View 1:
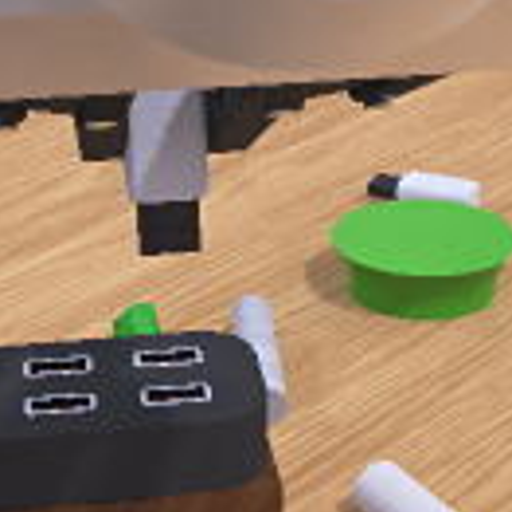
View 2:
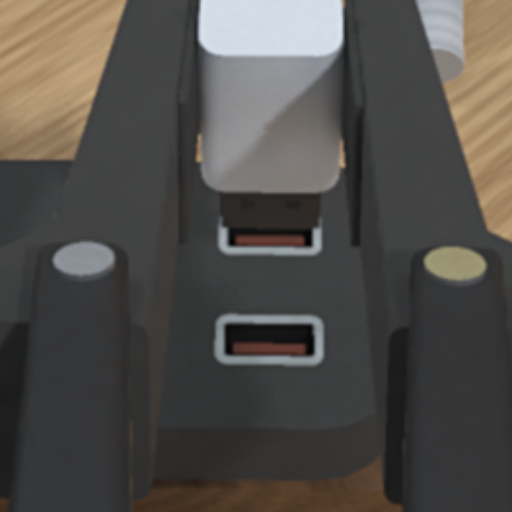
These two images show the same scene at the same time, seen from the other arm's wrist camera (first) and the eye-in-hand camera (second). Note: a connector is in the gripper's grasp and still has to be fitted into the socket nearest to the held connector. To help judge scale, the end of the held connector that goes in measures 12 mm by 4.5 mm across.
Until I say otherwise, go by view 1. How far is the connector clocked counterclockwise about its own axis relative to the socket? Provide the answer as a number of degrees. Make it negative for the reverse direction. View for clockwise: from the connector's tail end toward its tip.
0
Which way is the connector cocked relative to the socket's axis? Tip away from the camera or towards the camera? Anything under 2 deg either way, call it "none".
none
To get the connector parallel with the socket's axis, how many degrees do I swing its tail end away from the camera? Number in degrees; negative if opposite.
0
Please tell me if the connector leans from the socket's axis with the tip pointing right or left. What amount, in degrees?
0 deg
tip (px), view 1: [169, 250]
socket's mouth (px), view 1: [175, 394]
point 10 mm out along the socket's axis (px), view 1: [174, 351]
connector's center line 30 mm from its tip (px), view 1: [162, 101]
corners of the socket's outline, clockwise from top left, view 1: [145, 391], [204, 386], [206, 397], [147, 402]
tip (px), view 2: [270, 212]
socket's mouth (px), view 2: [269, 339]
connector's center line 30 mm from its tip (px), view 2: [270, 66]
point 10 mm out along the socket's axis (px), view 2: [269, 303]
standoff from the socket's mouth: 32.3 mm
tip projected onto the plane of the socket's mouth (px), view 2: [269, 338]
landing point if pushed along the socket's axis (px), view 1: [175, 394]
